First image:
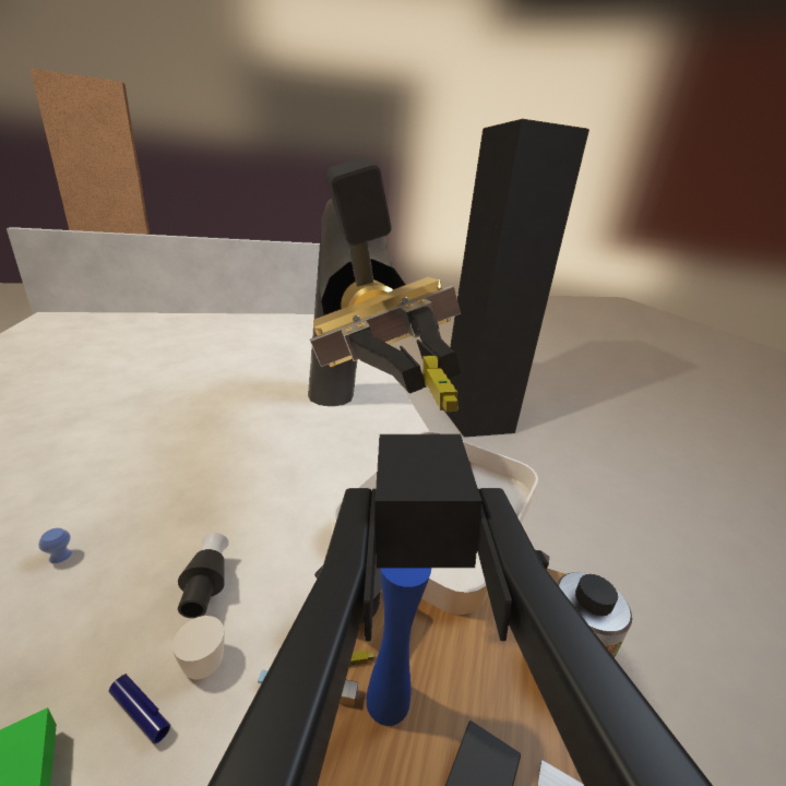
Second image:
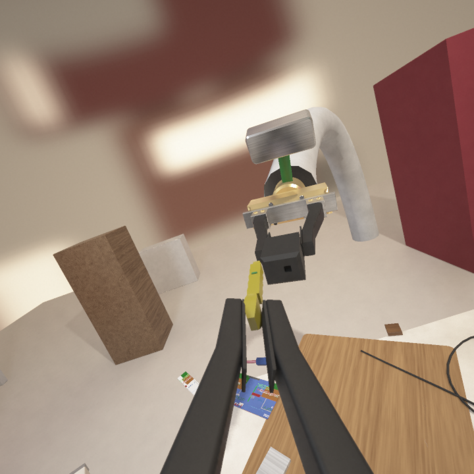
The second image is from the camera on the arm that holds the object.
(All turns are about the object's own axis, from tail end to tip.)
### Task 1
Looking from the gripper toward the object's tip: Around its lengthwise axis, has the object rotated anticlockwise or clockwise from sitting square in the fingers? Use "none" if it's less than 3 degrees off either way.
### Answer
Anticlockwise
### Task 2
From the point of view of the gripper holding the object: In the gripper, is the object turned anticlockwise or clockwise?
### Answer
Anticlockwise
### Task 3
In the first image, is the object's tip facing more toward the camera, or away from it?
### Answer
Toward
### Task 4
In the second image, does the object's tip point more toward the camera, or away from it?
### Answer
Away
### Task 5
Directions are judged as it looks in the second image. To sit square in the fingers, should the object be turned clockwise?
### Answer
Yes
